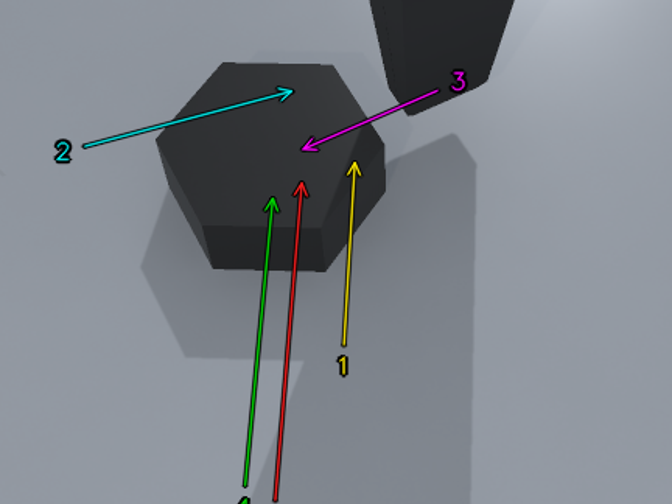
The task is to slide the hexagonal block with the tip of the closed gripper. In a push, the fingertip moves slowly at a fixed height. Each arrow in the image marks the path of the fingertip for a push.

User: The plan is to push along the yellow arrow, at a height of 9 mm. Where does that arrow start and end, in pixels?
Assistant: From [343, 345] to [354, 162]

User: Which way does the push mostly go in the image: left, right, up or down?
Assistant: up

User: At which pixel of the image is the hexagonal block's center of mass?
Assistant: [273, 166]

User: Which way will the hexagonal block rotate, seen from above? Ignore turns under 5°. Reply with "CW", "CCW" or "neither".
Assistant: CCW
